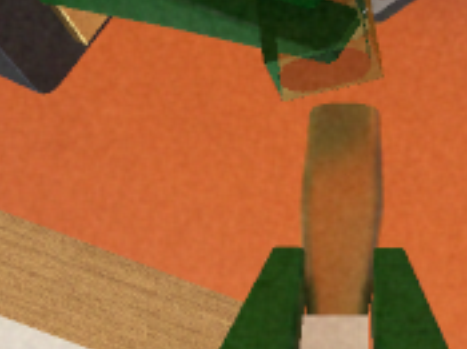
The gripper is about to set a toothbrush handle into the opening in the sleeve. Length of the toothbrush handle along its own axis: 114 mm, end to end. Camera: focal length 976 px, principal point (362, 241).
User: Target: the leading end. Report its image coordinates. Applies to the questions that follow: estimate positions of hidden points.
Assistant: (345, 111)

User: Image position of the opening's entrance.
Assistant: (325, 71)

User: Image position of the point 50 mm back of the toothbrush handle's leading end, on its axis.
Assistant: (340, 228)

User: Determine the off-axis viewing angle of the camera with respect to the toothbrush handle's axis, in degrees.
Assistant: 25°

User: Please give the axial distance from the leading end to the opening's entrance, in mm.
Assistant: 12.8 mm

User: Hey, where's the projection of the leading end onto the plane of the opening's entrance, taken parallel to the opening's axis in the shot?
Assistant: (338, 66)

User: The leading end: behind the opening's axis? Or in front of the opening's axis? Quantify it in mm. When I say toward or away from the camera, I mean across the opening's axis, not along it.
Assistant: In front, 0.9 mm

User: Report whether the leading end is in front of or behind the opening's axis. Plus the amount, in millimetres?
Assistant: In front, 0.9 mm

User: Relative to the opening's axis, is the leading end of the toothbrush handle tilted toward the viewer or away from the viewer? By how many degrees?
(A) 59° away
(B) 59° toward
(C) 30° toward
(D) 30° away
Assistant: D

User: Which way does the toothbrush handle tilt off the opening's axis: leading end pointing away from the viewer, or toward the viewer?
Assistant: Away

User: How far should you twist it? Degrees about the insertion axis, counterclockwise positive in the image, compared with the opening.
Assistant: +15

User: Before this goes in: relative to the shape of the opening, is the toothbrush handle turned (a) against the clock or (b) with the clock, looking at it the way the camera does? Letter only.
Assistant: b

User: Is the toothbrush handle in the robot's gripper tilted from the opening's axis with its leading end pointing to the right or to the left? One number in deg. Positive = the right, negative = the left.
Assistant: 5

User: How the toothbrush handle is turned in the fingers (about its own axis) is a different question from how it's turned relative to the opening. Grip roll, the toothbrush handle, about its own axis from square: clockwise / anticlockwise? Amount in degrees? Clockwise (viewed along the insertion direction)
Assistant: 0°
